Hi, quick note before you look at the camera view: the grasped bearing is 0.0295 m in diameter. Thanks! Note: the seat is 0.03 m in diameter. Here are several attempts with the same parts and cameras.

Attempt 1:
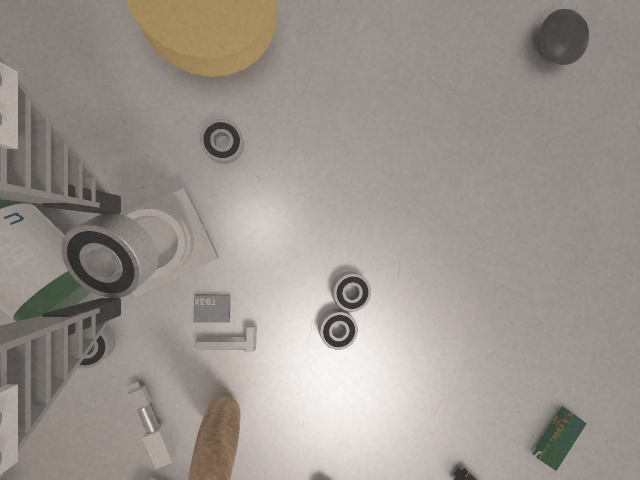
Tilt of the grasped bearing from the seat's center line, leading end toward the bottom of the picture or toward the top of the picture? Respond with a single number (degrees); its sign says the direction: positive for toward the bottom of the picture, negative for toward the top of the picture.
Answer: -25
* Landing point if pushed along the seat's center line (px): (152, 246)

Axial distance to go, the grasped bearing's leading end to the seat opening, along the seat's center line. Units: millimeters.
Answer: Unclear from nearly end-on: probably 52 to 75 mm. A look from the side would help.

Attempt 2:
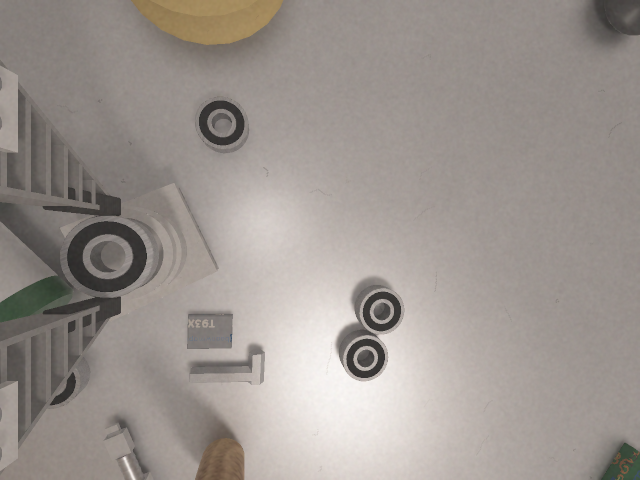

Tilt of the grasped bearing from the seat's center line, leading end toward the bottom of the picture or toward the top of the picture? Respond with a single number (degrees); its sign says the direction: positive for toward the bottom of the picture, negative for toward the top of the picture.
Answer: 0
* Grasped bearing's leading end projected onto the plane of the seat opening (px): (124, 254)

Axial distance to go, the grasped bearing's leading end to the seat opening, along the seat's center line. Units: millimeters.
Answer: Unclear from nearly end-on: probably 2 to 19 mm. A look from the side would help.

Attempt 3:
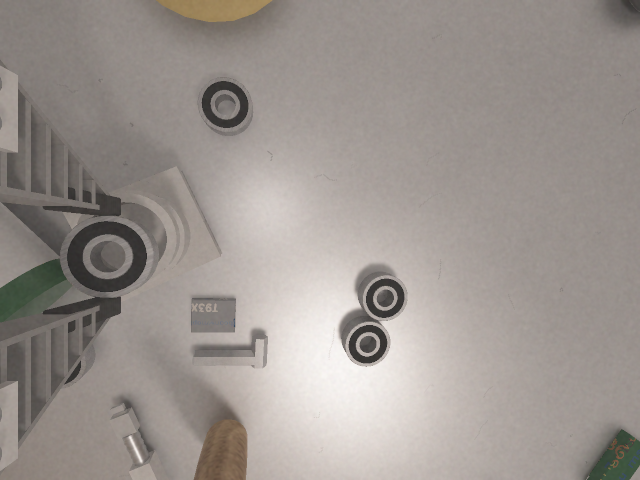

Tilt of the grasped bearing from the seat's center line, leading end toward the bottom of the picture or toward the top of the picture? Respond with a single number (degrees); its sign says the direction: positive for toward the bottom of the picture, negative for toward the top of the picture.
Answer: 3
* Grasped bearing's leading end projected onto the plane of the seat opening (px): (123, 253)

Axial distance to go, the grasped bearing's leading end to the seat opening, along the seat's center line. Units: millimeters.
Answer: Unclear from nearly end-on: probably 0 to 18 mm. A look from the side would help.

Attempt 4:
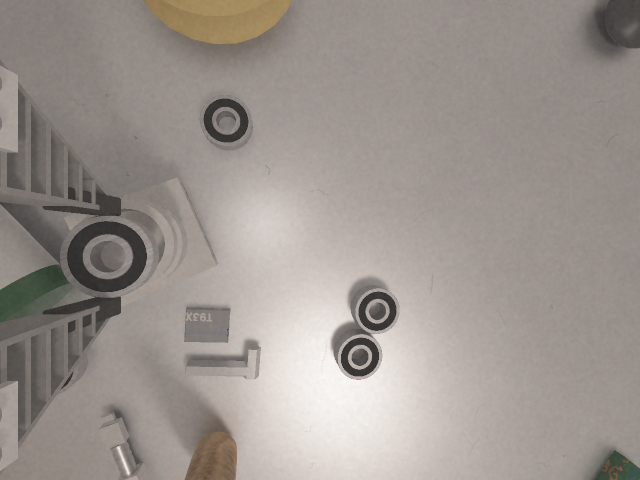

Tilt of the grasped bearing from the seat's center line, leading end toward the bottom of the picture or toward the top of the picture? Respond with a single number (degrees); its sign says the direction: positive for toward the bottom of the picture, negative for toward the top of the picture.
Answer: 0
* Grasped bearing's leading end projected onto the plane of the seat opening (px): (126, 254)

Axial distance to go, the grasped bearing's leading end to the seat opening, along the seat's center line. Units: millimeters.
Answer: Unclear from nearly end-on: probably 5 to 23 mm. A look from the side would help.

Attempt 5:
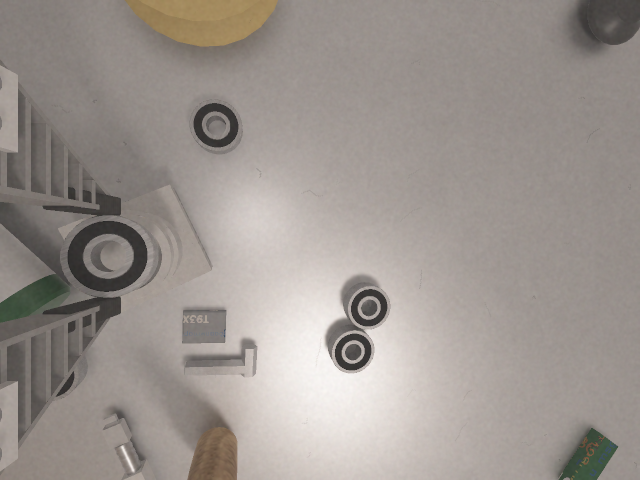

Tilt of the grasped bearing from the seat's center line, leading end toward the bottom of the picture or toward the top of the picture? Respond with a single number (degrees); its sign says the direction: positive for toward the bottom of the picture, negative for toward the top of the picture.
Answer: 4
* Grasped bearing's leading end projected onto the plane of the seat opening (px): (126, 252)

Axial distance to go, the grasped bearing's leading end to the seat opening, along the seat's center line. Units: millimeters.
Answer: Unclear from nearly end-on: probably 9 to 27 mm. A look from the side would help.

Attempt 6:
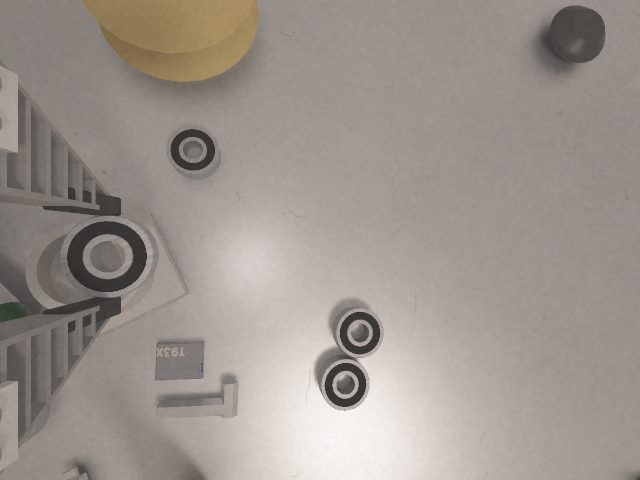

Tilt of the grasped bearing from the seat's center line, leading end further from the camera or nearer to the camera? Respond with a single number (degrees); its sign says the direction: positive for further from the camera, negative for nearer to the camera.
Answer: 3
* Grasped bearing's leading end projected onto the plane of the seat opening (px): (125, 258)
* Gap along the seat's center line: 12 mm

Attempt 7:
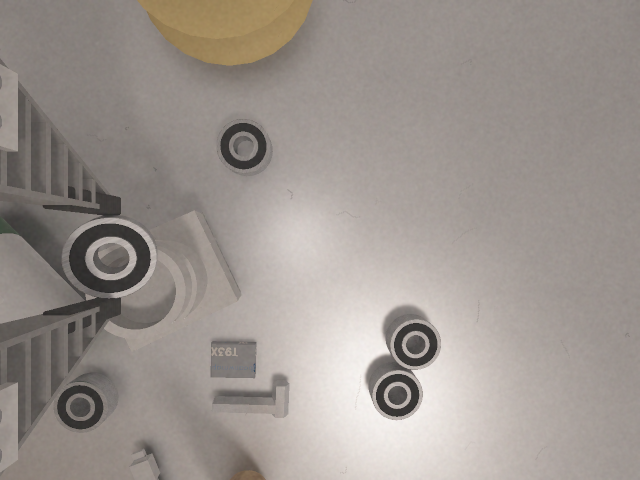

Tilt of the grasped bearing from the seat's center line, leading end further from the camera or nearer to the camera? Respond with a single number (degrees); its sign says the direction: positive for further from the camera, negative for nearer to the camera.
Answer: 14
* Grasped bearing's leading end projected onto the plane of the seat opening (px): (120, 252)
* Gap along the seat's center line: 5 mm
